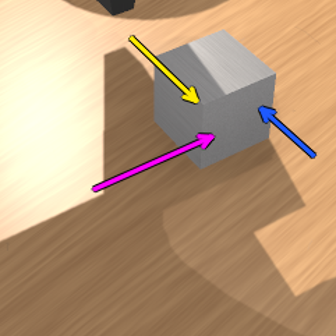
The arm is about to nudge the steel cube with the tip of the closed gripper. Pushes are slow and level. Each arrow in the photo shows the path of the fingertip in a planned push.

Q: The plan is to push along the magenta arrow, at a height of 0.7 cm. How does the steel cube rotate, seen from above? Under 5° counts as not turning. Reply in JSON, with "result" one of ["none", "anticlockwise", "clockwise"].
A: {"result": "anticlockwise"}
